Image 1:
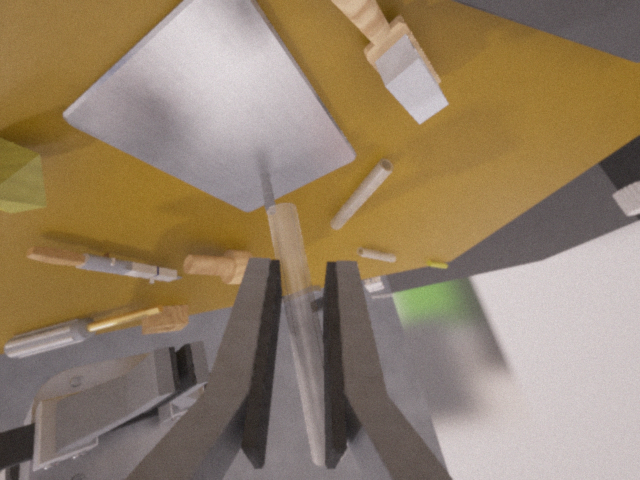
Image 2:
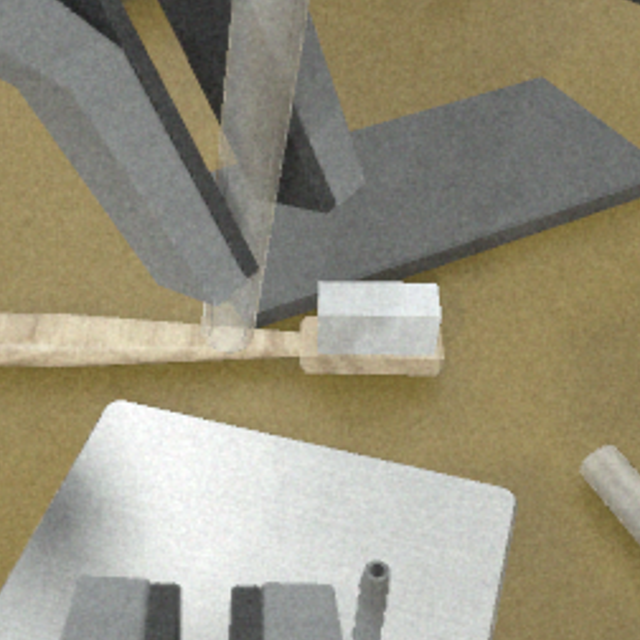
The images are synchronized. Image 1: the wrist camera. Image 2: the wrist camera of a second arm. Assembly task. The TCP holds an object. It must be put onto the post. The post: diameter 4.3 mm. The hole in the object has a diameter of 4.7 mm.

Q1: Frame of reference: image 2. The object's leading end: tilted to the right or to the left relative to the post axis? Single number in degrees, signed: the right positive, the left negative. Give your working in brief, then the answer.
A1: Leading end at (227, 333)
30 mm back along its center line: (251, 149)
If it were straight, that would be at (217, 126)
The difference has a component of 36.6 px to the right
At about 9.19 px/mm, that's 36.6 / 9.19 = 4.0 mm
Its back end leans asin(4.0 / 30) = 8° that way, so its leading end points to the left
So: -8
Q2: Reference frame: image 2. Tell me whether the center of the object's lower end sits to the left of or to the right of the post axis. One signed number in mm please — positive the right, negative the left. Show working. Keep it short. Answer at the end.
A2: Leading end at (227, 333), post at (377, 570)
Gap along the axis ≈ 17.7 mm
Pushed straight on, it lands at (231, 422)
Its miss has a component of 151.1 px to the left
Scale that way ≈ 7.09 px/mm
Offset = 151.1 / 7.09 = 21.3 mm
So: -21.3
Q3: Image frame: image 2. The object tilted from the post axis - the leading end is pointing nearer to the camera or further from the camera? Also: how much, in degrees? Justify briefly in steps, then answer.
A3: If it were straight, the object would be seen about 48° from end-on
It's seen about 41° from end-on
Its back end leans 48 - 41 = 7° nearer to the camera, so its leading end points further from the camera
So: further, 7 degrees
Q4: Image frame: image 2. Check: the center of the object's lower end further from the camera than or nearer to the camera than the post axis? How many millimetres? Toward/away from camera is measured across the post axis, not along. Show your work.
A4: Image 2: leading end at (227, 333), post at (377, 570)
Image 1: leading end at (281, 208), post at (271, 212)
Let g be the gap along the axis, d the offset away from image 2's camera, and s the offset to the right in image 2
s ≈ -21.3 mm
In image 2 it looks 28.3 mm out along the axis: 0.57 g + 0.82 d + 0.12 s = 28.3
In image 1 it looks -0.8 mm out along the axis: 0.87 g - 0.35 d + 0.34 s = -0.8
Solving: g = 17.6 mm, d = 25.4 mm
So: further, 25.4 mm
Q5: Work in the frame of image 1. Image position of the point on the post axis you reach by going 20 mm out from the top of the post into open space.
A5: (280, 262)
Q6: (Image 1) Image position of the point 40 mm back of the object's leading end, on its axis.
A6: (315, 381)
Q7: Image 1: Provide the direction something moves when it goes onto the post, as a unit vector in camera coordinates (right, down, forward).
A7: [-0.22, -0.90, 0.37]
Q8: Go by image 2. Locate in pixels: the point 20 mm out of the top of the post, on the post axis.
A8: (392, 474)
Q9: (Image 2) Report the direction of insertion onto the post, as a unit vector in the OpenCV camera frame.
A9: [0.01, 0.61, 0.80]
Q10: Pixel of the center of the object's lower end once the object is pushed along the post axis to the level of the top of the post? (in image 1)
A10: (270, 151)
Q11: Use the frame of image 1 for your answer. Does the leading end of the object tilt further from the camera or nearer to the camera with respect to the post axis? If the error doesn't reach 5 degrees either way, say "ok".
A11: nearer
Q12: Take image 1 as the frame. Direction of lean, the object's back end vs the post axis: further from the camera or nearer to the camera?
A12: further
